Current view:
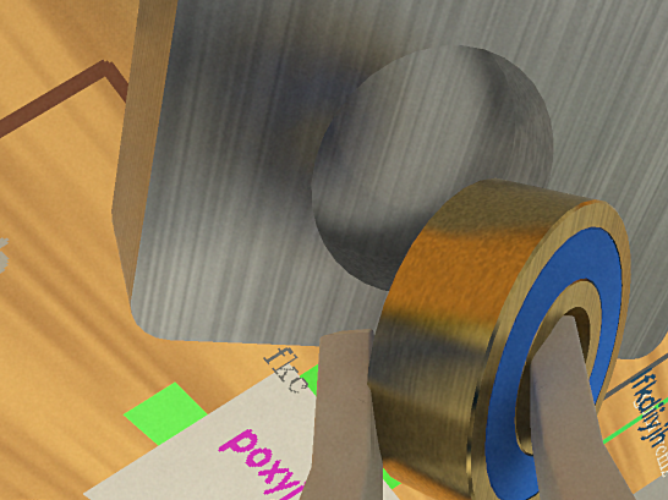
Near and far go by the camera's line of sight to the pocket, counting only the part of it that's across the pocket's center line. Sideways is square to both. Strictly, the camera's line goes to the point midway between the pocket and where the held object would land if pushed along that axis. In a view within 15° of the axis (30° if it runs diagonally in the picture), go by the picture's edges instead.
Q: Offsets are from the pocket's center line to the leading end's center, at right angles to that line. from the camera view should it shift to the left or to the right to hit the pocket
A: to the right

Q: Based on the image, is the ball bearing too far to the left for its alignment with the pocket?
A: Yes

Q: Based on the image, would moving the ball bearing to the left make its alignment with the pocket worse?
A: Yes

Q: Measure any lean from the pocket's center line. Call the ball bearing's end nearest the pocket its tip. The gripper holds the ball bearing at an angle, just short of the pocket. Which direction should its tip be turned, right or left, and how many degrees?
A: Right, 27.8 degrees
